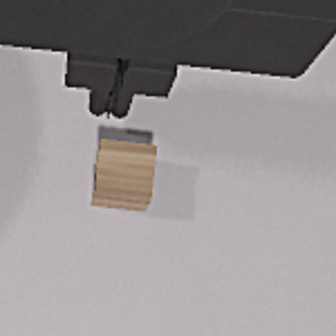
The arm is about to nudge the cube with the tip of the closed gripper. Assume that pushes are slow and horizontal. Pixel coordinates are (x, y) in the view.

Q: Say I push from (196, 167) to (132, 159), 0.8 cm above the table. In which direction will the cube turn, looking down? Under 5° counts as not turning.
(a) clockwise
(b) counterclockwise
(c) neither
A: b
